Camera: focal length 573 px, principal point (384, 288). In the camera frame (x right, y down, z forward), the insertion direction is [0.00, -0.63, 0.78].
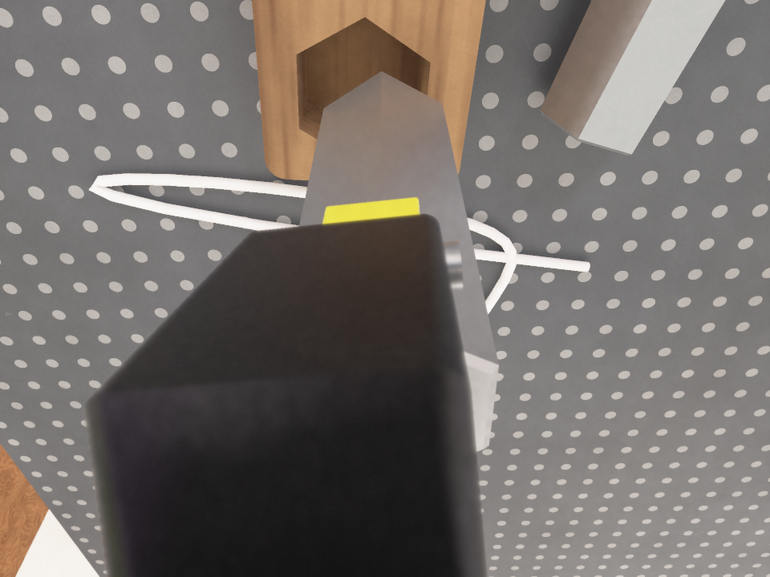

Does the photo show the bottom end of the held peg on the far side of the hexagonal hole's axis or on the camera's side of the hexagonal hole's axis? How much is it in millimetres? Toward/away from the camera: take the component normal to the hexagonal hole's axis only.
7 mm to the far side
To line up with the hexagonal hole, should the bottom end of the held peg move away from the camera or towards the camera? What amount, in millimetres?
7 mm towards
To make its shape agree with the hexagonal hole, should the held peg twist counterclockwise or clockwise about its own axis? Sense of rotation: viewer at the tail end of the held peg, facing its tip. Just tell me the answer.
Clockwise
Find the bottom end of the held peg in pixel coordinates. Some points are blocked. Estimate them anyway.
(384, 136)
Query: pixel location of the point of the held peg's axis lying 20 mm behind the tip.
(384, 167)
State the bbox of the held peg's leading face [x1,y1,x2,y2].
[329, 78, 437, 187]
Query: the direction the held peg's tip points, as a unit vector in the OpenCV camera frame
[0.00, -0.63, 0.78]
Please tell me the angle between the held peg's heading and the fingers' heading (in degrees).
0
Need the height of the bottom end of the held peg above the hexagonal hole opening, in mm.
12
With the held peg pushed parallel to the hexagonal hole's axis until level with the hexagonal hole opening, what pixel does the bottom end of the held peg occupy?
(384, 120)
